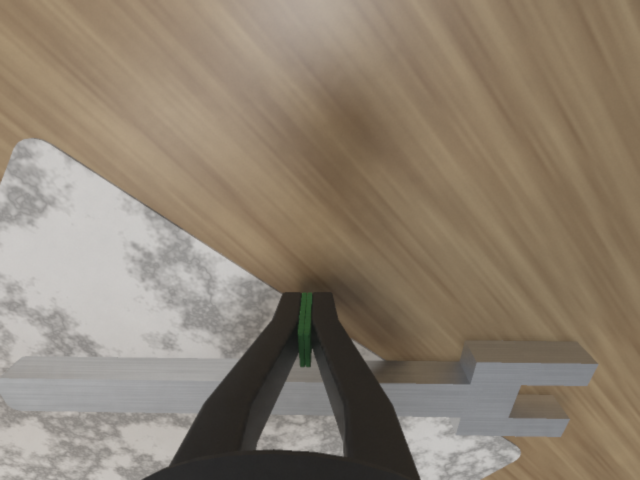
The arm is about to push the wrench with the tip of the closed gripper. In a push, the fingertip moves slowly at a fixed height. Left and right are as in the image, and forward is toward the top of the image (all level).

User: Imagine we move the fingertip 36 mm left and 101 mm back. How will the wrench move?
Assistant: It slides, and turns counterclockwise by about 20° (seen from above).

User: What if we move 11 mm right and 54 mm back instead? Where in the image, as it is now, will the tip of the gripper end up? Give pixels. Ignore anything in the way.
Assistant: (332, 393)

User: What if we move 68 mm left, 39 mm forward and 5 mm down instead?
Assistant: (134, 219)

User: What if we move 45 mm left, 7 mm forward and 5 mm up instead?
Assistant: (198, 302)
